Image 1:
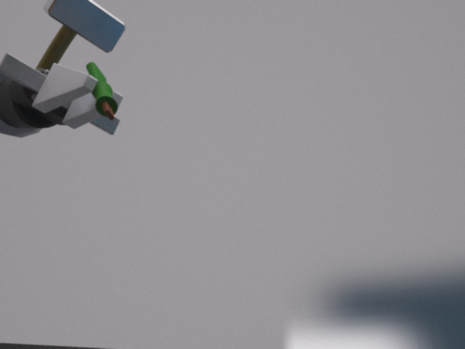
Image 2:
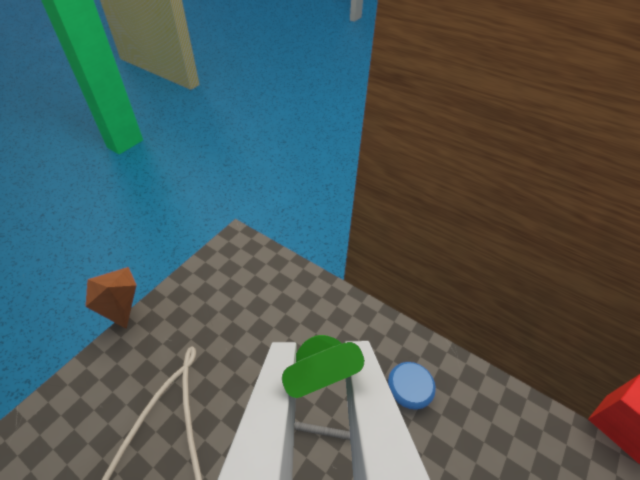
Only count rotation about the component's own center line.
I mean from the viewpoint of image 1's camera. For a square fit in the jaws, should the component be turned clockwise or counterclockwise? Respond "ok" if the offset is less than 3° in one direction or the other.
counterclockwise
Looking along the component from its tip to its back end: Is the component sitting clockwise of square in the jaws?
yes
